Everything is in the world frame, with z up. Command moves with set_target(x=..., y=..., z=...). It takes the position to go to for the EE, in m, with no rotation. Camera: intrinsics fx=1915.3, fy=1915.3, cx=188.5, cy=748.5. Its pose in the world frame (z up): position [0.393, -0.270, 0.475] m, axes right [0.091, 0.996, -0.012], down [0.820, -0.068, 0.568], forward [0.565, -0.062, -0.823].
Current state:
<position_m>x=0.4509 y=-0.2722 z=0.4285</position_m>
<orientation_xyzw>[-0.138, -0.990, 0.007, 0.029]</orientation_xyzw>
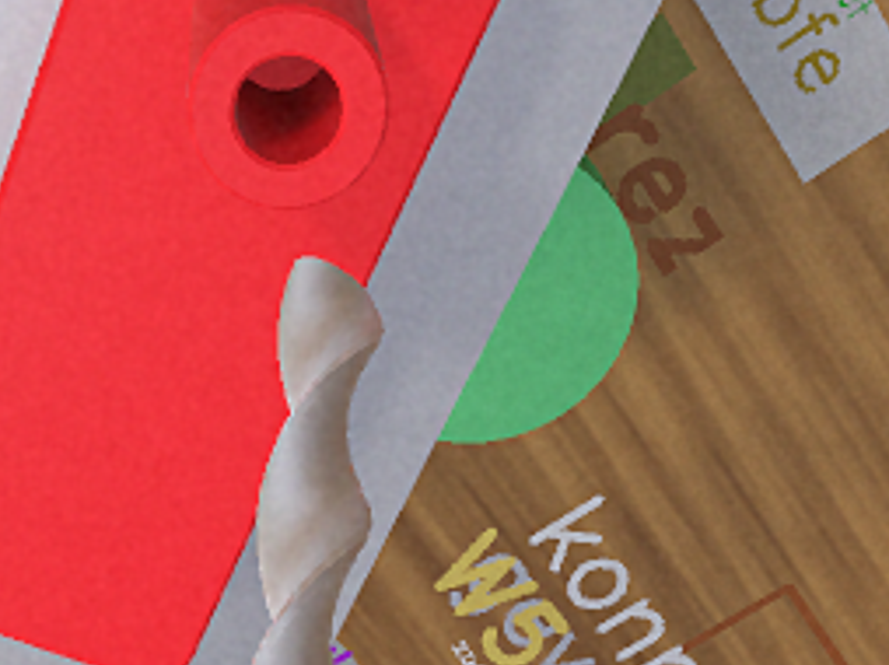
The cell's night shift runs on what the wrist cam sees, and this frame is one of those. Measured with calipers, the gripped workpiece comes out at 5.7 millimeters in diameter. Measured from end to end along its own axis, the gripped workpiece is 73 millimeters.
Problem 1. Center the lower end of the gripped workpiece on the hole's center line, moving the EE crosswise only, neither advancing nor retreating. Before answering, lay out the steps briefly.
Now at x=0.4509 y=-0.2722 z=0.4285
Move by x=-0.0009 y=-0.0015 z=0.0000
x: 0.4509 - 0.0009 = 0.4500
y: -0.2722 - 0.0015 = -0.2737
z: 0.4285 + 0.0000 = 0.4285
Answer: set_target(x=0.4500, y=-0.2737, z=0.4285)

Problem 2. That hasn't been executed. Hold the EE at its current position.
set_target(x=0.4509, y=-0.2722, z=0.4285)
